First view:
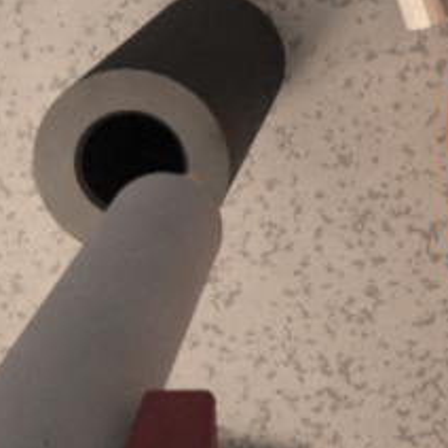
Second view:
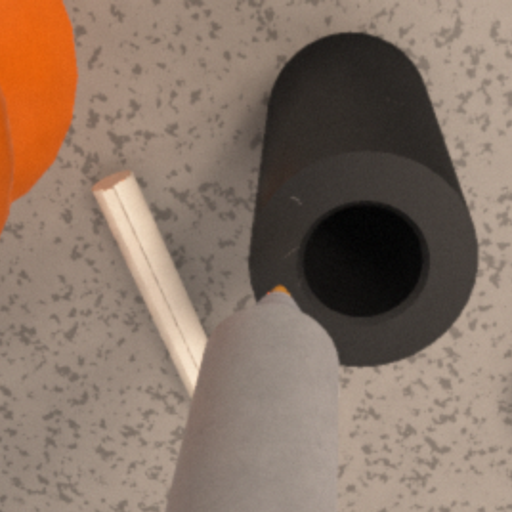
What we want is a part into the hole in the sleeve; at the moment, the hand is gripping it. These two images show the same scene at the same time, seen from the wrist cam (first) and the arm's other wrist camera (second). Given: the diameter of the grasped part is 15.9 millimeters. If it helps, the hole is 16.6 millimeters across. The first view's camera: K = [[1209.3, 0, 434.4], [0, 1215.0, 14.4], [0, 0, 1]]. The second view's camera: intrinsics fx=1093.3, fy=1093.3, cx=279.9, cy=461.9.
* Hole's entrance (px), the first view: (131, 165)
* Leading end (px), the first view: (192, 178)
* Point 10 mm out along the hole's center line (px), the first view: (114, 185)
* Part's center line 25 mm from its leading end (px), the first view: (160, 238)
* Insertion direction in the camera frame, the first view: [0.00, -0.19, 0.98]
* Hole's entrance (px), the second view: (363, 265)
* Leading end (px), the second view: (279, 291)
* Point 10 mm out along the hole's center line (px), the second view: (366, 295)
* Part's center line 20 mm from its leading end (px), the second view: (271, 361)
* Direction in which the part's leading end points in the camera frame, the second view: [0.05, -0.54, 0.84]
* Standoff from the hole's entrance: 7.3 mm
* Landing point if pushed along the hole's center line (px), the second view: (281, 269)
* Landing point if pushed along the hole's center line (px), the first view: (201, 163)
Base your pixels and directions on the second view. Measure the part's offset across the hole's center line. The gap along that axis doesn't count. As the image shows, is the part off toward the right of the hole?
No
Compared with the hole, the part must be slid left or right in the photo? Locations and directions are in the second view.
Right
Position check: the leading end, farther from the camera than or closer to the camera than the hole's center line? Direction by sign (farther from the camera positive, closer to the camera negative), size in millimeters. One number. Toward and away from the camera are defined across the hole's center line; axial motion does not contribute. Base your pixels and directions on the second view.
+0.3
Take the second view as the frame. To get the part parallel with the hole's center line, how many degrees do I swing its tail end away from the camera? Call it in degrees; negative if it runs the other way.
0
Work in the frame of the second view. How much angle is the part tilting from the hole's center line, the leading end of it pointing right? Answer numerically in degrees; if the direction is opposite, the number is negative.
+2
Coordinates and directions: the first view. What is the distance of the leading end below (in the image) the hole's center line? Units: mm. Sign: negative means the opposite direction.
-0.3
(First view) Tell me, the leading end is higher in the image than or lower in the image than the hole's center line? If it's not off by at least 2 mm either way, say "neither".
neither
